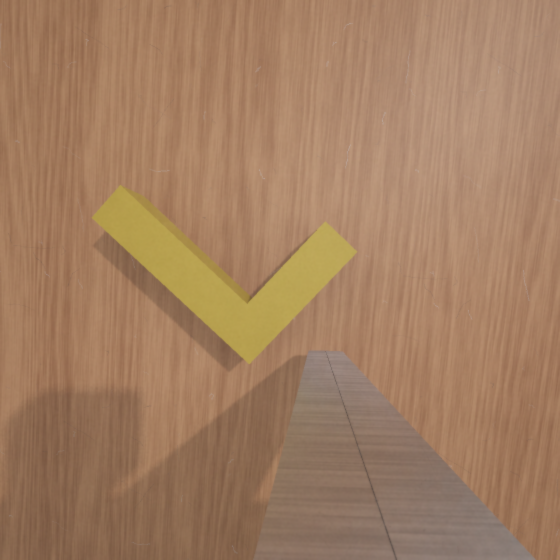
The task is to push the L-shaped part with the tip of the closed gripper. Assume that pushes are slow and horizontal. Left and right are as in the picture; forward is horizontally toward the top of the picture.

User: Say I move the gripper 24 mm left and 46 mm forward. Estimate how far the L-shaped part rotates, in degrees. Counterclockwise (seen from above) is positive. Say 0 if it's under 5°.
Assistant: 23

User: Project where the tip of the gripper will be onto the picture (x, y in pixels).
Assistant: [267, 243]
